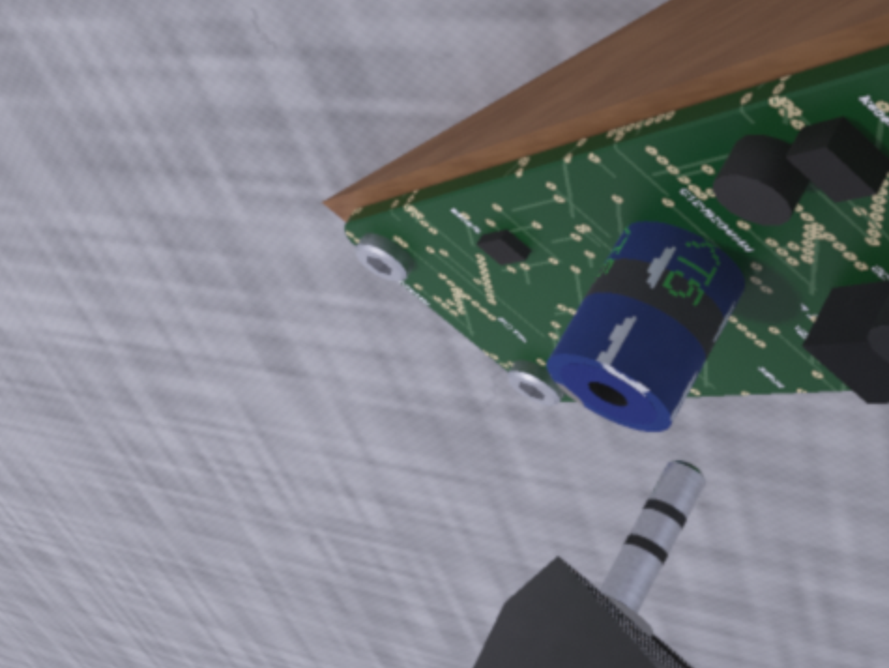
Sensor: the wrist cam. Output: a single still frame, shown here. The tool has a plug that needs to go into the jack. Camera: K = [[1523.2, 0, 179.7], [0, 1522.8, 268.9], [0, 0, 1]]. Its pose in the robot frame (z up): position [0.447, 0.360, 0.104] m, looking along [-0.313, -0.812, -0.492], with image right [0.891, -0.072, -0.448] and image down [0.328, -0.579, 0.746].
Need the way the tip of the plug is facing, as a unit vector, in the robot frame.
[0.13, 0.18, -0.98]
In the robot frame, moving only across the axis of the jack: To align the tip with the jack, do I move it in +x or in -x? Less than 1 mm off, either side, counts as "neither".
-x
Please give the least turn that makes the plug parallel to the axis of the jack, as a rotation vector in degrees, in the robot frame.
[0, 0, 0]
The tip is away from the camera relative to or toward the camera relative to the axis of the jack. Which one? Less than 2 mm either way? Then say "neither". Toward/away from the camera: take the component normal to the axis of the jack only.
toward
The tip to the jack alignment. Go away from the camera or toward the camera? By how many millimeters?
away, 4.7 mm
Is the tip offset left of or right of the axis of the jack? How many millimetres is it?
right, 8.9 mm
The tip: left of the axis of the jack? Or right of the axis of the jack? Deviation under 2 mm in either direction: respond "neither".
right
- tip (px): [689, 468]
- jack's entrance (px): [608, 393]
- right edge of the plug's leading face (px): [702, 475]
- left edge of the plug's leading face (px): [675, 461]
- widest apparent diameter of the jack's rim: 45 px
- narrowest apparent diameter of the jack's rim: 16 px
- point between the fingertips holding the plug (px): [584, 617]
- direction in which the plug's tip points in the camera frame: [0.54, -0.79, 0.29]
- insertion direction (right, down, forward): [0.54, -0.79, 0.29]
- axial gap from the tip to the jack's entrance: 4.4 mm
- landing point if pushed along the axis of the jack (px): [712, 425]
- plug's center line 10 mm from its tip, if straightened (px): [635, 569]
